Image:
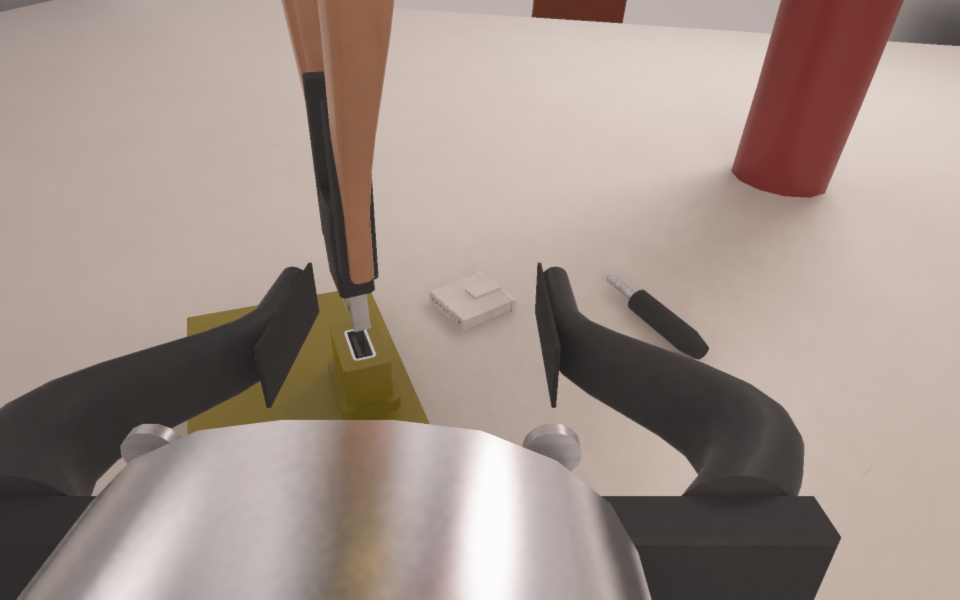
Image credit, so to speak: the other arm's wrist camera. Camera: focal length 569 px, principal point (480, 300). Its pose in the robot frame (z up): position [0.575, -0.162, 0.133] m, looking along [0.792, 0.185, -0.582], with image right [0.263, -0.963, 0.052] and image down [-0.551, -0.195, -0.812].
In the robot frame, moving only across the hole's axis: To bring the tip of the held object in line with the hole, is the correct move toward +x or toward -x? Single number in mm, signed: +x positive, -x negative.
1.6
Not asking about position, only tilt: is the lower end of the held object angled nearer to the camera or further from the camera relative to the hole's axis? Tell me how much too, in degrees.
1 deg further
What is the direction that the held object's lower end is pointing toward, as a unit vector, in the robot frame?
[0.03, -0.03, -1.00]
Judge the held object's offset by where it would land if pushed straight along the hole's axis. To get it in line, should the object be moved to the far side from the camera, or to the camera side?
To the far side from the camera, 1.8 mm.
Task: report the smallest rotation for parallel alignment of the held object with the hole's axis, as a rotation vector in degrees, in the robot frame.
[2, 2, 0]
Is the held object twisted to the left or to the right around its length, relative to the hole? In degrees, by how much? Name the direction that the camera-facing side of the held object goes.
1 deg right
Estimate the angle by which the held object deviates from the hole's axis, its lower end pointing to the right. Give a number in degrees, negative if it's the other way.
2
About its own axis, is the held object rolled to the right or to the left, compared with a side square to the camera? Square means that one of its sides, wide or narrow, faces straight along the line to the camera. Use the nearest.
right
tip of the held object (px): (357, 317)
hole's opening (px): (359, 343)
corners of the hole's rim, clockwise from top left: (346, 332), (363, 328), (373, 355), (356, 359)
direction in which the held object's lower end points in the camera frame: [-0.01, 0.80, 0.60]
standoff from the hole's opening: 10.6 mm
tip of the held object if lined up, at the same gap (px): (357, 313)
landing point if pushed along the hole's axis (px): (360, 347)
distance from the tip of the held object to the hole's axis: 1.8 mm
